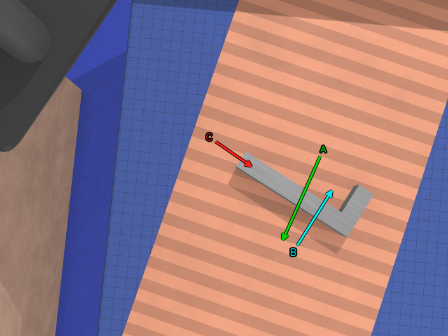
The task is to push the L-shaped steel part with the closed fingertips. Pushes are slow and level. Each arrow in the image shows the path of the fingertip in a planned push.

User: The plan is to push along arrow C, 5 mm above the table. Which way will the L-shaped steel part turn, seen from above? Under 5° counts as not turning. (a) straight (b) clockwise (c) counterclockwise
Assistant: a
